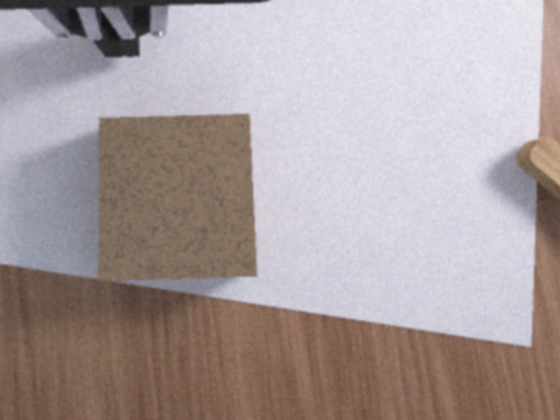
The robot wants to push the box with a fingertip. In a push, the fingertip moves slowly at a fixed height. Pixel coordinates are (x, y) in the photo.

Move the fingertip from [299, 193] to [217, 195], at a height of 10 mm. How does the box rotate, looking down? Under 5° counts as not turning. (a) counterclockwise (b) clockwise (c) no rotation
c
